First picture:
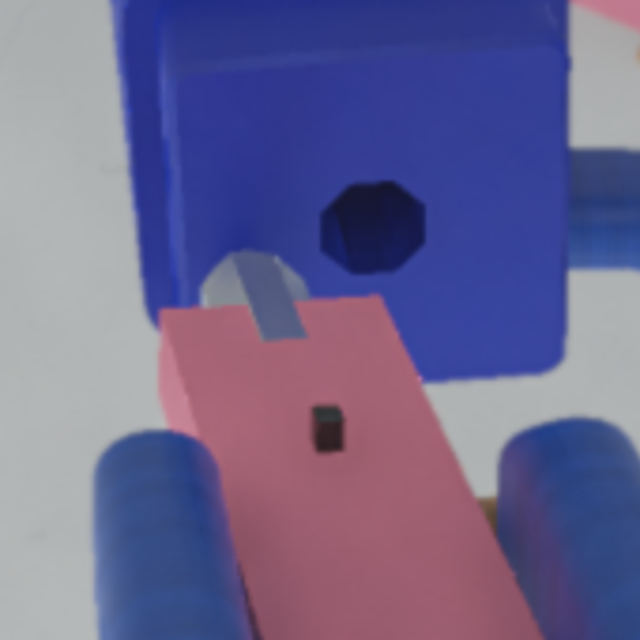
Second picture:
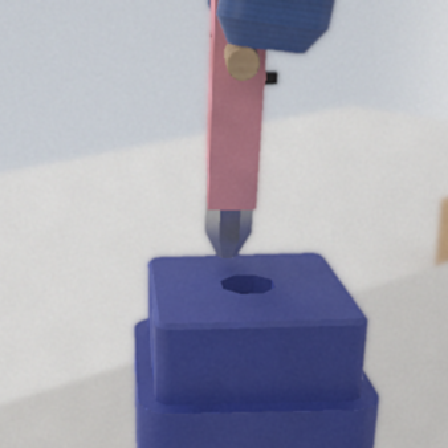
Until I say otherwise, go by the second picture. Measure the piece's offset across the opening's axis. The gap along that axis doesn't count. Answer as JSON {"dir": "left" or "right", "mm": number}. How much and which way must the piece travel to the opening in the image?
{"dir": "right", "mm": 2.0}

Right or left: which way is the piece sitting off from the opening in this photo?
left

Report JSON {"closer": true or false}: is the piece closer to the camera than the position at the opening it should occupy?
{"closer": false}

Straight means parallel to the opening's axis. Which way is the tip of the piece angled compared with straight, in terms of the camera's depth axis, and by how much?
Away from the camera, 5°

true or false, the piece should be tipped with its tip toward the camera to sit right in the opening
true
